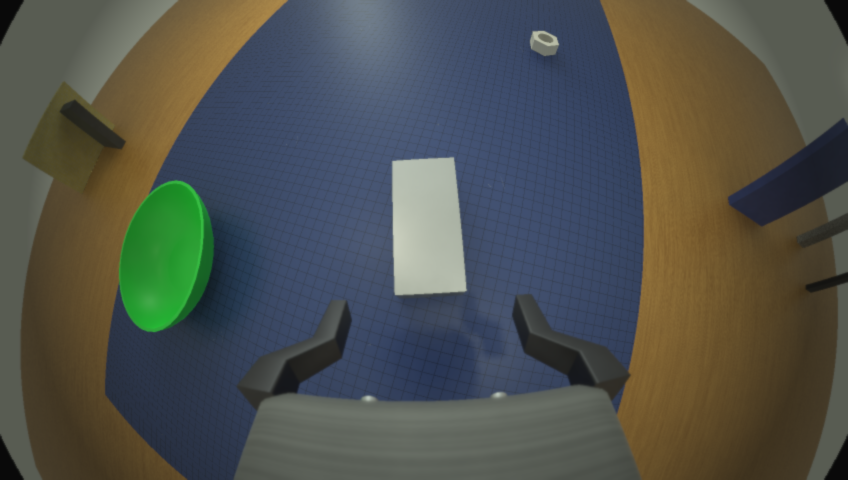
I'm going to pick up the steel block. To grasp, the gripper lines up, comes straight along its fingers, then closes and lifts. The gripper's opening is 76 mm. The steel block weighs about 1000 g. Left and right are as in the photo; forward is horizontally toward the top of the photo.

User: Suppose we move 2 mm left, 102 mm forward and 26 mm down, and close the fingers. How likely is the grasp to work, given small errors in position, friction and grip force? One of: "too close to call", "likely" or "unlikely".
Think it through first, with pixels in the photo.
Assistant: Open fingertips: [369, 151] and [484, 147]
Their height above the table: 59 mm
Way in: clear.
Between the pads: nothing. They close 37 mm to the side of it.
Answer: unlikely

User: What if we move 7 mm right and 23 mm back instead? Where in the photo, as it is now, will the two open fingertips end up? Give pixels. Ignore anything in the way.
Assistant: [363, 360] and [528, 353]

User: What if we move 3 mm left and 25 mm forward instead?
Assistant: [345, 259] and [504, 254]

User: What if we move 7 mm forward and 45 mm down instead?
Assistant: [370, 303] and [493, 299]

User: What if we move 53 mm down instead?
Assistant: [371, 314] and [490, 310]
